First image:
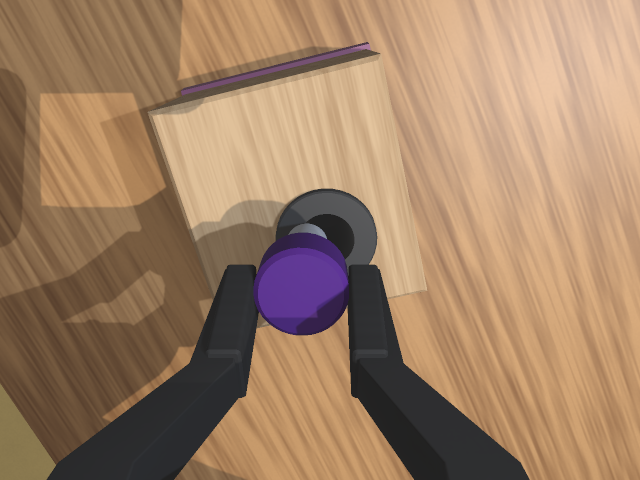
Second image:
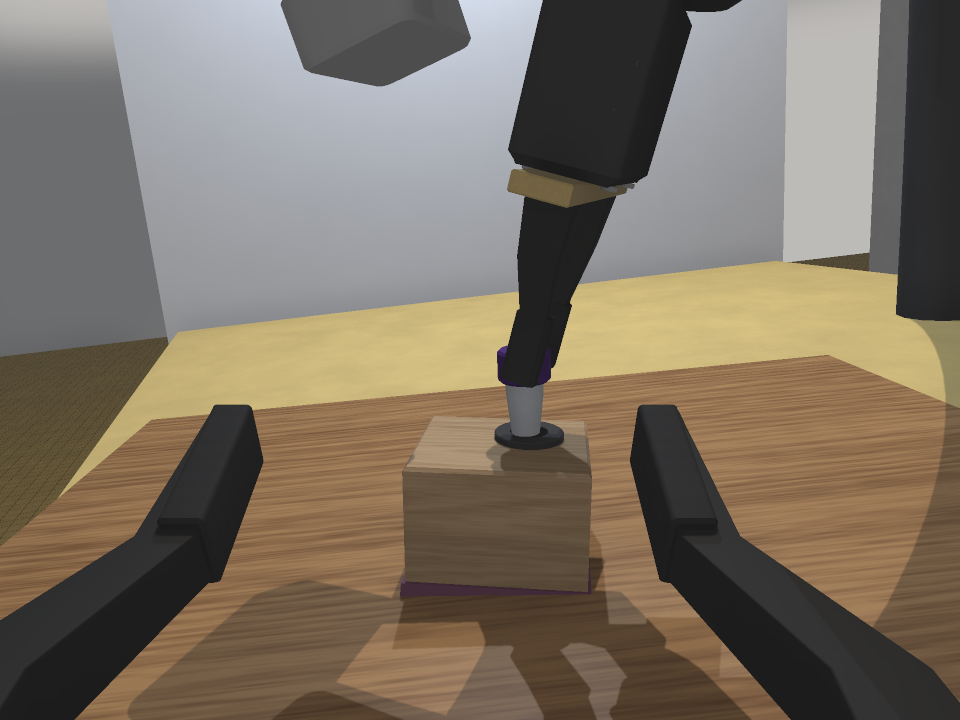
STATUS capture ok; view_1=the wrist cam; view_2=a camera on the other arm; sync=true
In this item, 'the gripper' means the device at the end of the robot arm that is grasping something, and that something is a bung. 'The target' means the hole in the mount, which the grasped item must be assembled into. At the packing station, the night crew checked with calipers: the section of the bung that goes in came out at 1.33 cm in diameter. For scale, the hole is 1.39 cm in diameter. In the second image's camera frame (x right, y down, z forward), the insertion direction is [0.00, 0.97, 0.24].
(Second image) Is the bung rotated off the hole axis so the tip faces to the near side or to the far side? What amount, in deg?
Far side, 1°
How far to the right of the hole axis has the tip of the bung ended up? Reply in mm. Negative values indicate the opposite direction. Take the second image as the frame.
-1
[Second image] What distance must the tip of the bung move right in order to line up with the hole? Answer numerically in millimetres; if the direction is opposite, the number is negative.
1
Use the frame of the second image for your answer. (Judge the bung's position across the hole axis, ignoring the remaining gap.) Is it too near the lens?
Yes
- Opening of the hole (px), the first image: [326, 240]
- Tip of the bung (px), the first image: [307, 243]
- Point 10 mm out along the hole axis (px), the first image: [327, 256]
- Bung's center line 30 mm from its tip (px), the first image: [301, 294]
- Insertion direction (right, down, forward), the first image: [-0.02, -0.34, 0.94]
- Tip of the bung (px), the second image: [525, 431]
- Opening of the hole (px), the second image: [529, 431]
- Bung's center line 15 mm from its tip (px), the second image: [524, 391]
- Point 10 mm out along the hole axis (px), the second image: [529, 404]
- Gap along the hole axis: 1 mm
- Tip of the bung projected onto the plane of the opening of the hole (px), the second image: [525, 435]
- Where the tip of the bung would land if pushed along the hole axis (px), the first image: [307, 241]
